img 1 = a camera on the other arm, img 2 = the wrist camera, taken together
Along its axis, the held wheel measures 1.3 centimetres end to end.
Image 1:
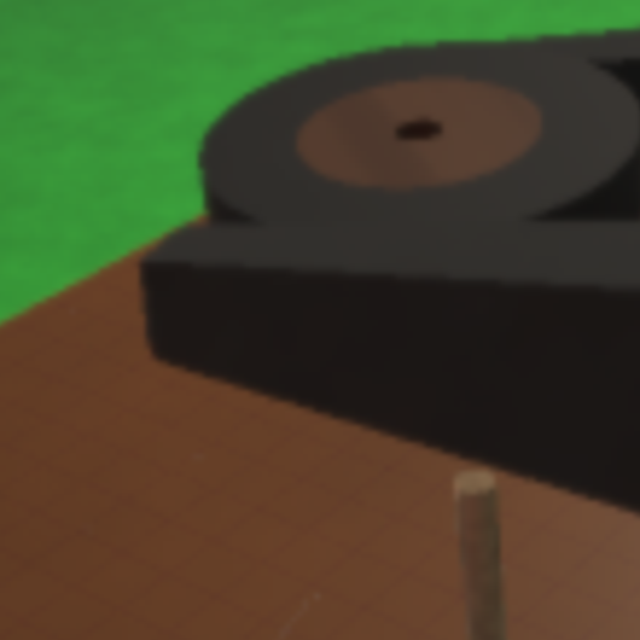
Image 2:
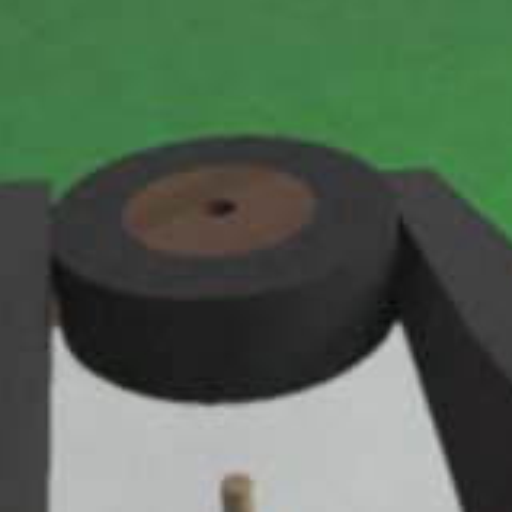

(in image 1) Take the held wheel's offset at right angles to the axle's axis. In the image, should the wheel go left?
No
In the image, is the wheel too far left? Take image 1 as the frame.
Yes
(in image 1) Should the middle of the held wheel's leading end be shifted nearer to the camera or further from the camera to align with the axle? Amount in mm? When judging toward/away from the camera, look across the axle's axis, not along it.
0.9 mm nearer
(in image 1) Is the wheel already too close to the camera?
No
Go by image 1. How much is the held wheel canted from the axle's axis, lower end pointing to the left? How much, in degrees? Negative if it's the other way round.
-1
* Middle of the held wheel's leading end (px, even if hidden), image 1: (432, 263)
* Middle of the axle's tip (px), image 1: (474, 481)
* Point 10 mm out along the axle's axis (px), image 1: (467, 385)
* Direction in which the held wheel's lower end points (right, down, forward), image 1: [0.10, 0.93, 0.36]
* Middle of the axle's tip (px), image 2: (236, 483)
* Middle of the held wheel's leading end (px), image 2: (228, 310)
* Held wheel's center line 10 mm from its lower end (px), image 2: (220, 232)
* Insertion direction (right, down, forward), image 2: [0.07, 0.92, 0.38]
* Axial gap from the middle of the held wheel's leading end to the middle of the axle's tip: 21.9 mm
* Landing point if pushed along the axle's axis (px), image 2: (235, 470)
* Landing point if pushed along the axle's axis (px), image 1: (450, 477)
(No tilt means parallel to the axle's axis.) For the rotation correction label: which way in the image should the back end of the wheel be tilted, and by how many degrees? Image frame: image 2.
Right, 3°
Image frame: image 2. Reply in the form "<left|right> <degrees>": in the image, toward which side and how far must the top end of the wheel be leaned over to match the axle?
right 3
